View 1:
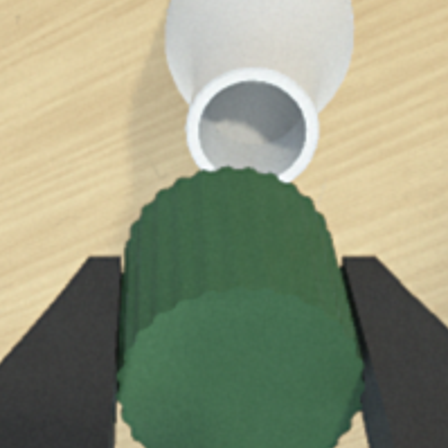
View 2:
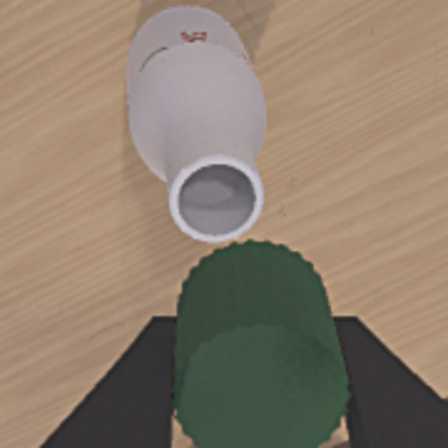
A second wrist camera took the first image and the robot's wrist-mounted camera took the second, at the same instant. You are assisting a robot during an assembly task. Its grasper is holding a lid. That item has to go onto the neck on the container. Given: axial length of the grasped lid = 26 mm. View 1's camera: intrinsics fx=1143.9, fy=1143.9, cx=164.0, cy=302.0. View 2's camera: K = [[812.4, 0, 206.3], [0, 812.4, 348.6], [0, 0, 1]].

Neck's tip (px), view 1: (252, 132)
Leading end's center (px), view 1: (228, 260)
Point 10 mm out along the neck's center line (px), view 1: (250, 158)
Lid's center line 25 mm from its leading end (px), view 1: (239, 386)
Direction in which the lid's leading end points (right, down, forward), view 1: [0.00, -0.55, 0.84]
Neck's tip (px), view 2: (216, 200)
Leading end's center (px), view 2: (252, 307)
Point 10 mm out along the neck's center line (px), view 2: (222, 223)
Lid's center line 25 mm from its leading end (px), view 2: (260, 396)
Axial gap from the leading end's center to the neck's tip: 41.0 mm
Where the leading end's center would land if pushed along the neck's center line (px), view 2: (225, 199)
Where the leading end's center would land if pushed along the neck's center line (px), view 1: (240, 133)

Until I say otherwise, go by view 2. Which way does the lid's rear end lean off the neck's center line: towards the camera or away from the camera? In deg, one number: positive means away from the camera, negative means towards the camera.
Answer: -4

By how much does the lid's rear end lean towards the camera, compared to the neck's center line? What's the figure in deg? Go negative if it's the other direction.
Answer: 4

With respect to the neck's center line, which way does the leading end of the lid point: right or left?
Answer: Right

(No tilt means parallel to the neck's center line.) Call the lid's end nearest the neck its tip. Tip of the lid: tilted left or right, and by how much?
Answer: Right by 4°

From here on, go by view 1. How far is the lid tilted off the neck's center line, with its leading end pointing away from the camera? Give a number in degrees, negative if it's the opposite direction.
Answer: -3

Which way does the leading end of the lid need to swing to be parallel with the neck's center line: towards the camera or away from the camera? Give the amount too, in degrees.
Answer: Away, 3 degrees
